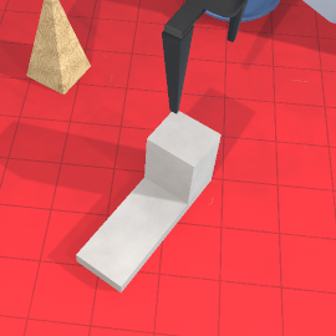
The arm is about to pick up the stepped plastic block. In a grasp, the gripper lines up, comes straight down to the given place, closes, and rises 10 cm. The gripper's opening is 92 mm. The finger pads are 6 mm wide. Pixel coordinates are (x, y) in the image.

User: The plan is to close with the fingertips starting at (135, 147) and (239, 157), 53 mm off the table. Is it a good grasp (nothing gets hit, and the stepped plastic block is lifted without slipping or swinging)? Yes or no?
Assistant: Yes
